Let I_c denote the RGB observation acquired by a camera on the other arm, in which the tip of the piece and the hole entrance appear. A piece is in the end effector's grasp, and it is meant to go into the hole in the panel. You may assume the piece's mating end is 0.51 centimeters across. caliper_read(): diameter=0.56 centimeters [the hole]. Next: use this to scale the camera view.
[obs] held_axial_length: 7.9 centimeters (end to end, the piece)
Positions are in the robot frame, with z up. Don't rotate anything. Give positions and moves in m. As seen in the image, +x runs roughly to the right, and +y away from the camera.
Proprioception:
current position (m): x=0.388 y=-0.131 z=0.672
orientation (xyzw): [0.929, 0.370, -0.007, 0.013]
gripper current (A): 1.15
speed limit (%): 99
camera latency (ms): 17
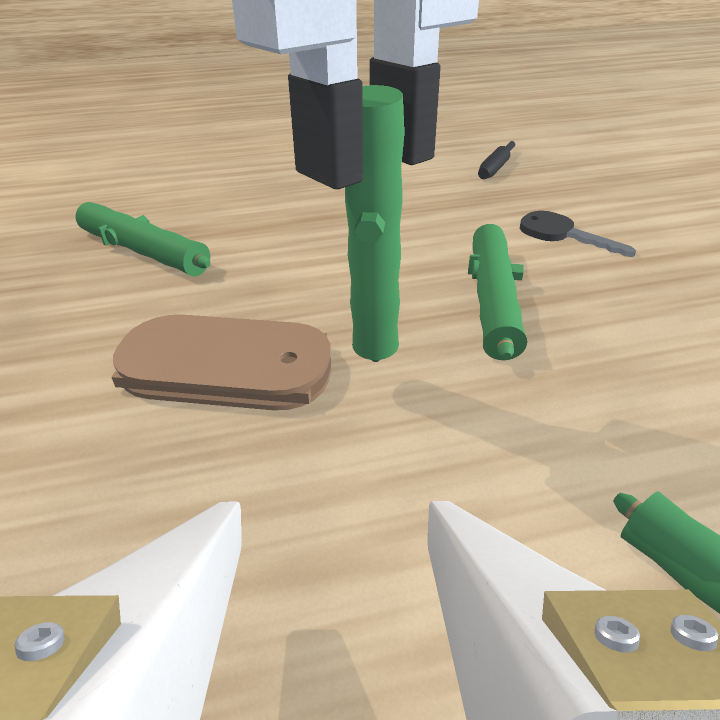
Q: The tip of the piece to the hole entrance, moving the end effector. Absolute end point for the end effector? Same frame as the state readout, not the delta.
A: x=0.360 y=-0.130 z=0.671
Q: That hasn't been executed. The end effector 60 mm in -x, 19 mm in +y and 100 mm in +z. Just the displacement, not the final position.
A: x=-0.060 y=0.019 z=0.100
